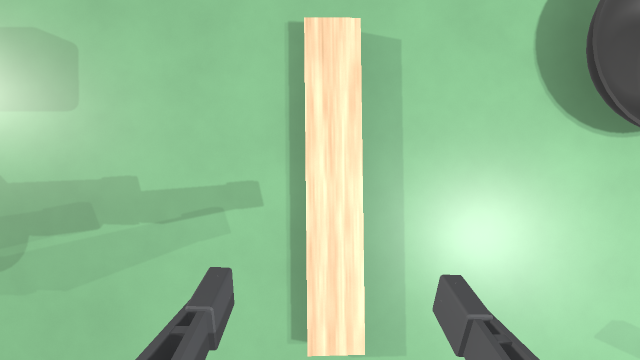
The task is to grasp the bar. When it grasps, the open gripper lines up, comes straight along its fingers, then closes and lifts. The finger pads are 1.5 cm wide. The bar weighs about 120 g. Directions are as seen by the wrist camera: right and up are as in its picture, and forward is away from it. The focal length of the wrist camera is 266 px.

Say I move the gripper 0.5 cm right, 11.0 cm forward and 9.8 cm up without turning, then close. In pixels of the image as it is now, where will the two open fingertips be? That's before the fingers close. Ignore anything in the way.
(285, 105) and (381, 110)

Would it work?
Yes
